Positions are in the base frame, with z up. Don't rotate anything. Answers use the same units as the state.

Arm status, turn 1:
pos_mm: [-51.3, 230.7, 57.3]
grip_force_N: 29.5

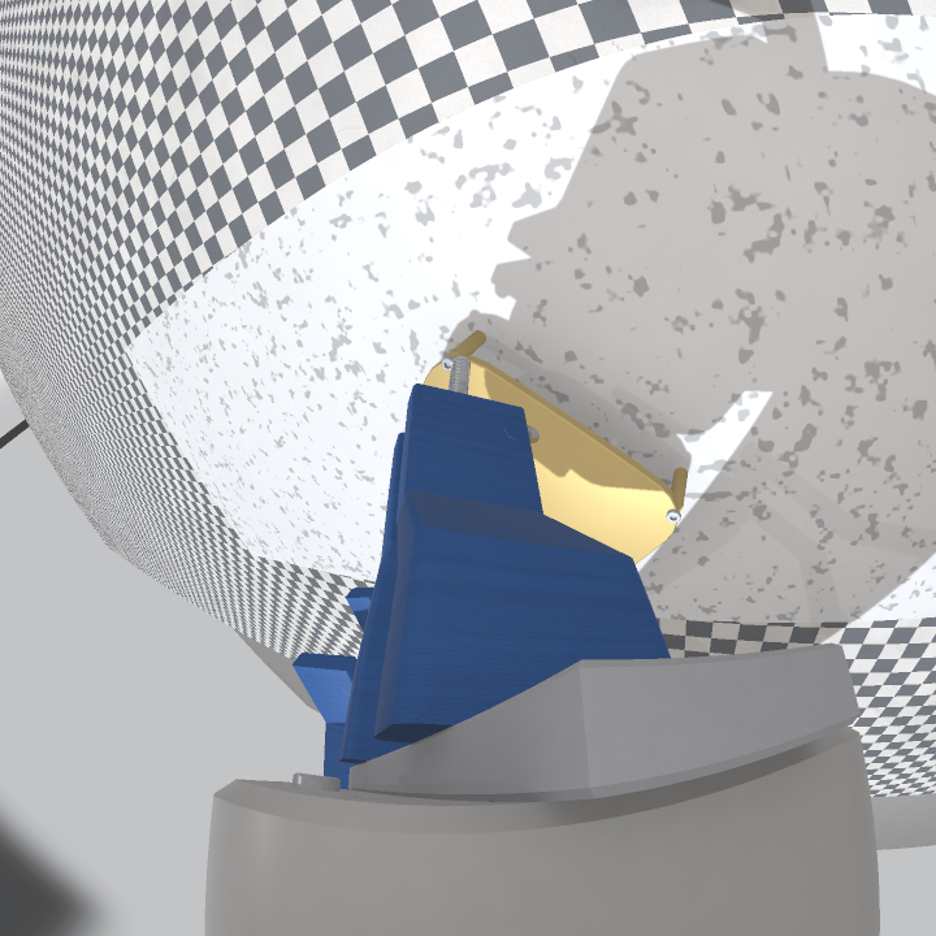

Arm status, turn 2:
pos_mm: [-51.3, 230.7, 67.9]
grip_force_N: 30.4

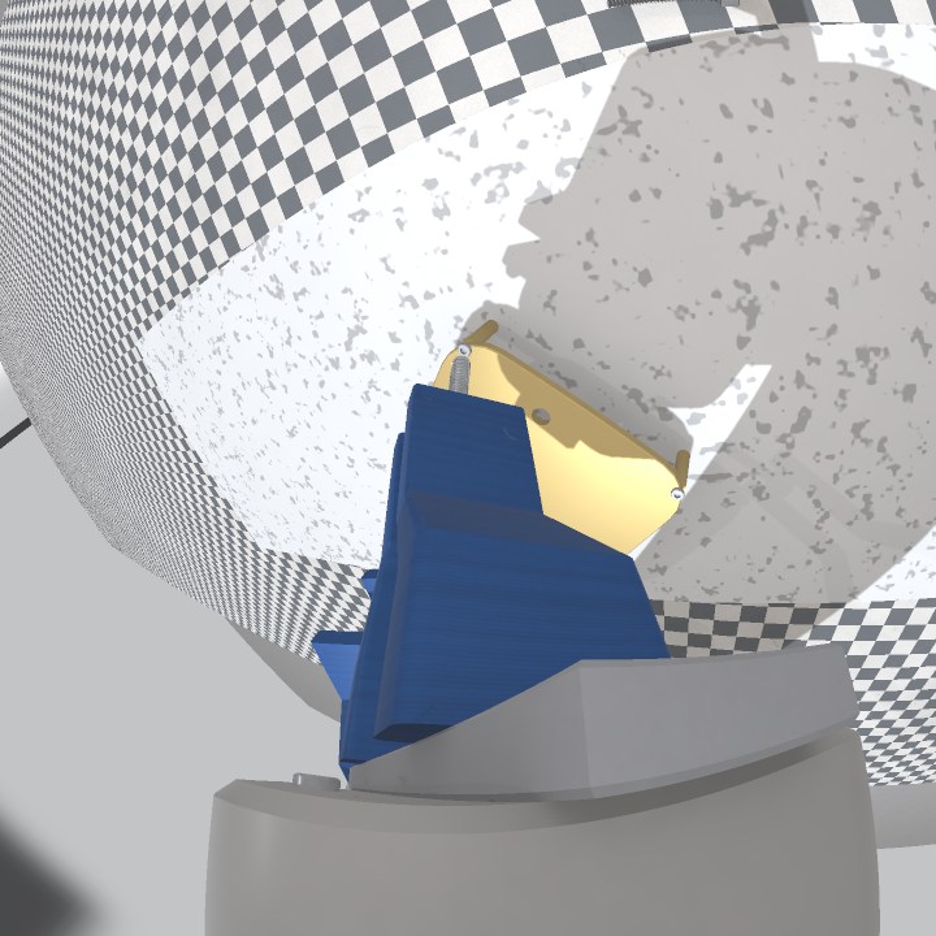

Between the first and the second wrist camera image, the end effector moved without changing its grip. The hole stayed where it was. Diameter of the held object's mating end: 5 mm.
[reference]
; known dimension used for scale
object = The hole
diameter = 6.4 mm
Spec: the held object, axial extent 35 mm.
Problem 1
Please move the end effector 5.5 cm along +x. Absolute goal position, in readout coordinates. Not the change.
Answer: [3.7, 230.7, 67.9]

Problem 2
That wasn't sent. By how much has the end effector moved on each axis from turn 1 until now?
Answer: [0.0, 0.0, 10.6]

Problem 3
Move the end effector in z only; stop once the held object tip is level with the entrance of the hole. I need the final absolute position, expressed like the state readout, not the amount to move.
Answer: [-51.3, 230.7, 47.0]
